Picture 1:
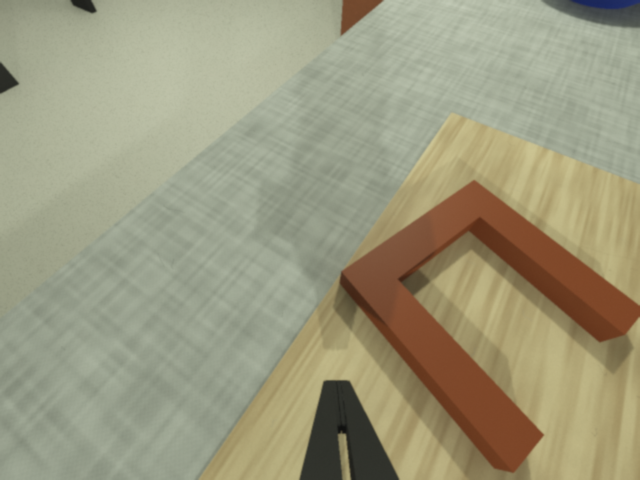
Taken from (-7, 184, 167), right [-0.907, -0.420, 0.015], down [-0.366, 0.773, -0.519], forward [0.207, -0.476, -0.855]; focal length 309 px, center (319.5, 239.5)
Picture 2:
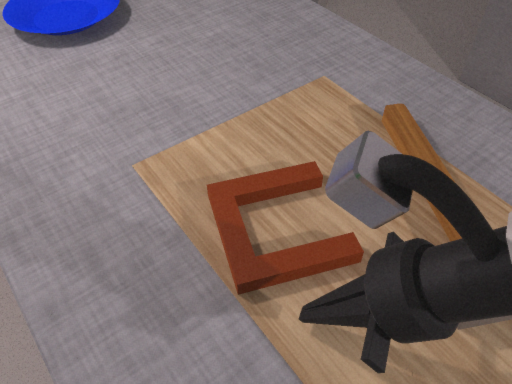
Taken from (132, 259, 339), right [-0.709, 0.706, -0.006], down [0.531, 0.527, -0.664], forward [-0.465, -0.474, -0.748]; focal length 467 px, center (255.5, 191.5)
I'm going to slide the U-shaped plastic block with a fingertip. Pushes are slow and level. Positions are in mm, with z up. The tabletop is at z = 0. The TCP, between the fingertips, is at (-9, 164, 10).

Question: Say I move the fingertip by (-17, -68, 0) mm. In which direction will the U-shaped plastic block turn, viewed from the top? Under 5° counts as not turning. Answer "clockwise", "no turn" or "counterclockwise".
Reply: clockwise

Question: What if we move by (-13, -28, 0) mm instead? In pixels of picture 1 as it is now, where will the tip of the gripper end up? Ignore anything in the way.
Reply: (381, 339)

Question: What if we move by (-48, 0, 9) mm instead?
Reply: (447, 435)

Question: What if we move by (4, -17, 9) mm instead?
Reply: (343, 340)

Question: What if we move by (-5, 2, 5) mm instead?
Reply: (345, 391)
